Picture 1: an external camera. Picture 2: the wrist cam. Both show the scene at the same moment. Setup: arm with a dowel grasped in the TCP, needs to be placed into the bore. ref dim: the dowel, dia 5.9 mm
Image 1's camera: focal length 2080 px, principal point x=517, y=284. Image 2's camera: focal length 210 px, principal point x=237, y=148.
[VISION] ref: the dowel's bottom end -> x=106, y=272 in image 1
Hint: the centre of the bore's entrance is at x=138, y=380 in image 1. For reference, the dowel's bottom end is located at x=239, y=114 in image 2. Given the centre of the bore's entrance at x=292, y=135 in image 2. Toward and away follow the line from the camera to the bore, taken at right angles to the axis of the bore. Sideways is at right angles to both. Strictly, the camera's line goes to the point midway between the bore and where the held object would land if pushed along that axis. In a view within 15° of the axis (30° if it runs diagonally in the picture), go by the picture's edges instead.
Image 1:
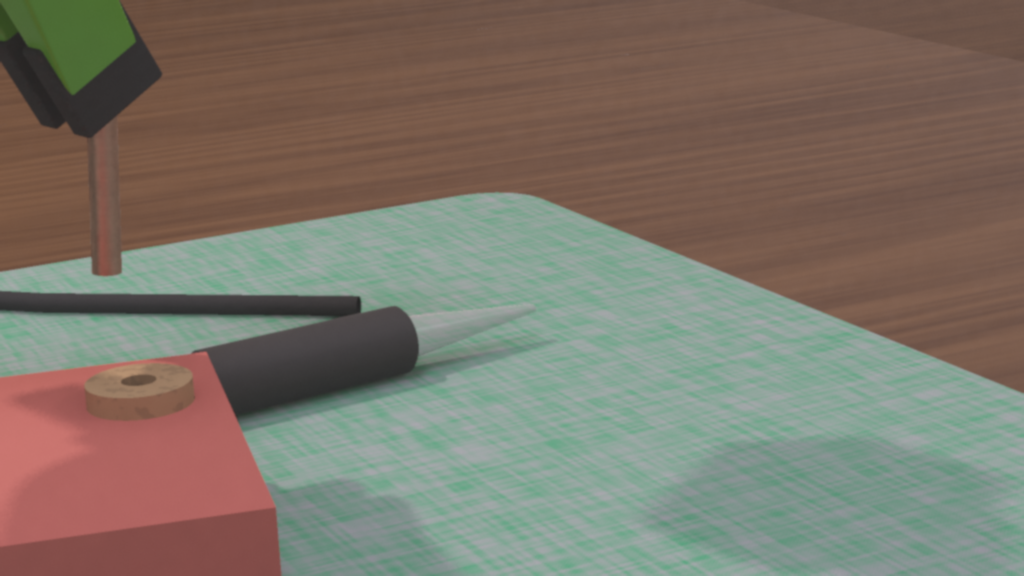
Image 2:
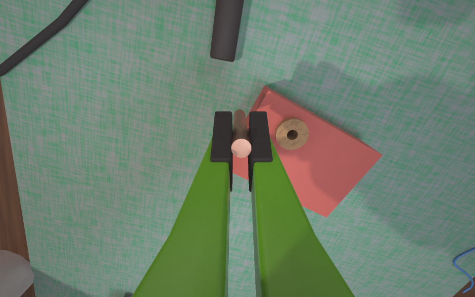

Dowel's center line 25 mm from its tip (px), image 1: x=102, y=148
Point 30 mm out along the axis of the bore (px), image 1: x=123, y=222
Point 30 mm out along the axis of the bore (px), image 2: x=305, y=155
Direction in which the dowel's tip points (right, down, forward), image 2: [0.00, -0.33, 0.94]
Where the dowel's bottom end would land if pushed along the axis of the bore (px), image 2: x=239, y=110
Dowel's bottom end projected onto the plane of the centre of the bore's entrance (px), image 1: x=112, y=328
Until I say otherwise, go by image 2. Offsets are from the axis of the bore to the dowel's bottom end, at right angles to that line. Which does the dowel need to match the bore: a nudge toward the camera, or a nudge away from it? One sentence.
It needs a nudge away from the camera.
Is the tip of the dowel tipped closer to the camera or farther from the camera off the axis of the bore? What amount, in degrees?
Farther, 3 degrees
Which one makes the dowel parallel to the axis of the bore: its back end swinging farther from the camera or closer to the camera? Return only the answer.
Farther
